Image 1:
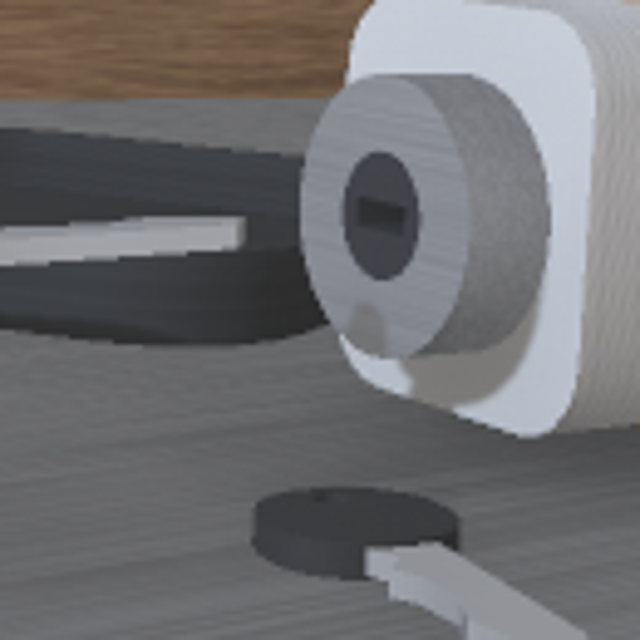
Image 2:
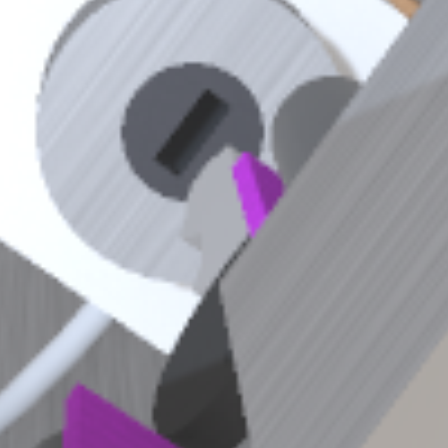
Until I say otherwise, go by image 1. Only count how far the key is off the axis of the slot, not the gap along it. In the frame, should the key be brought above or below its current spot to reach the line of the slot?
Above
